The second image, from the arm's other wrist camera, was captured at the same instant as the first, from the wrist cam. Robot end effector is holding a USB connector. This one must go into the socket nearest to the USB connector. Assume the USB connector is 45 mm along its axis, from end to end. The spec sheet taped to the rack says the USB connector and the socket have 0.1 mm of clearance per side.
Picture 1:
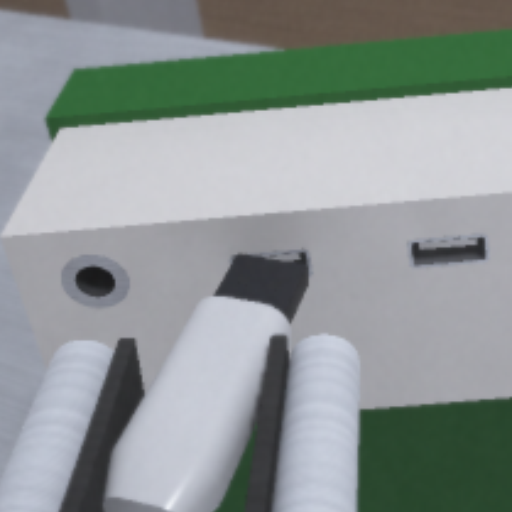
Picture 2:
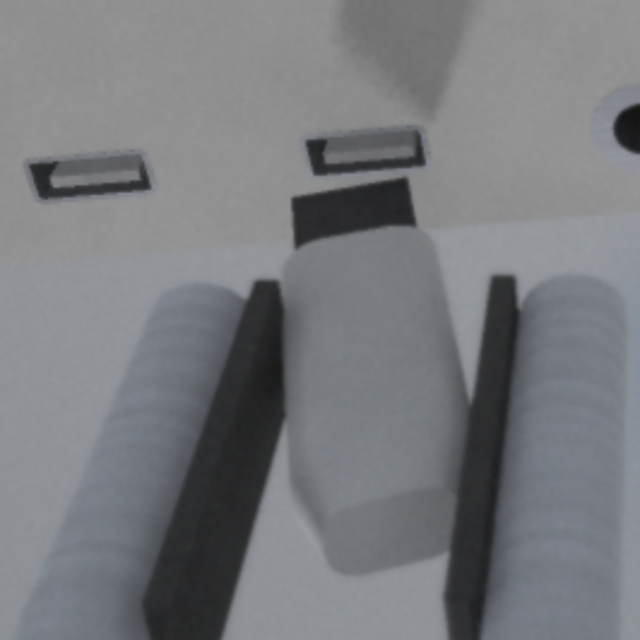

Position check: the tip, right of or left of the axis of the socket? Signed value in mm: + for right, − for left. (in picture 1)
0.4

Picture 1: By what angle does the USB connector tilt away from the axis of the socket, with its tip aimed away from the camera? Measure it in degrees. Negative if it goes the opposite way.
-7

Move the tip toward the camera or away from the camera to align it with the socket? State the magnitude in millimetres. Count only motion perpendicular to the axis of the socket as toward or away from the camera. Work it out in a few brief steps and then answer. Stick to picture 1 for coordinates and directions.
Picture 1: tip at (273, 268), socket at (271, 266)
Picture 2: tip at (351, 203), socket at (366, 152)
Let g be the gap along the axis, d the offset away from picture 1's camera, and s the offset to the right in picture 1
s ≈ 0.4 mm
In picture 1 it looks 0.2 mm out along the axis: 0.64 g + 0.76 d = 0.2
In picture 2 it looks 5.3 mm out along the axis: 0.62 g - 0.78 d + 0.11 s = 5.3
Solving: g = 4.3 mm, d = -3.3 mm
Answer: 3.3 mm away

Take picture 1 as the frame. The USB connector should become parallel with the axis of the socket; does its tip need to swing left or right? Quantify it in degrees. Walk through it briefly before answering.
Tip at (273, 268)
30 mm back along its center line: (195, 420)
If it were straight, that would be at (251, 415)
The difference has a component of 55.3 px left
At about 7.48 px/mm, that's 55.3 / 7.48 = 7.4 mm
Its rear end leans asin(7.4 / 30) = 14° that way, so its tip points right
Answer: 14° left

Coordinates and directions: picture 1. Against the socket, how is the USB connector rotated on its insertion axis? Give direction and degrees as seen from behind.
Clockwise 5°

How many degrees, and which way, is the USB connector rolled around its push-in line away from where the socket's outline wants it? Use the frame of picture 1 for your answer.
5° clockwise.
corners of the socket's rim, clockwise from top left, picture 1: (232, 258), (305, 252), (309, 274), (237, 280)
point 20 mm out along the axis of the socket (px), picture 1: (257, 354)
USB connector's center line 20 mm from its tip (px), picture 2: (367, 325)
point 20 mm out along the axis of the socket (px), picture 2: (327, 283)
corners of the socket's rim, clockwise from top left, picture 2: (304, 139), (419, 129), (427, 166), (313, 175)
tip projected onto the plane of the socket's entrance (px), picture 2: (359, 177)
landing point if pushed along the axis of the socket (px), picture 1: (276, 251)

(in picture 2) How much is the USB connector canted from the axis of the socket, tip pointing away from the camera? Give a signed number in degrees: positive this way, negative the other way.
9

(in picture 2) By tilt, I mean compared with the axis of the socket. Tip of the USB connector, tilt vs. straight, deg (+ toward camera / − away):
-9°

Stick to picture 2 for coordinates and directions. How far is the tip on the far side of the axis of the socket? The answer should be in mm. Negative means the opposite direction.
3.4

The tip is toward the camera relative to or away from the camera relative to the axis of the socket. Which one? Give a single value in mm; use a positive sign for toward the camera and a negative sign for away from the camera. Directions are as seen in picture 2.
-3.4

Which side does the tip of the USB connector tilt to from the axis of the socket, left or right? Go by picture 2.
left

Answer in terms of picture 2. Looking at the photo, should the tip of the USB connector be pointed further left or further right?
It should be pointed further right.
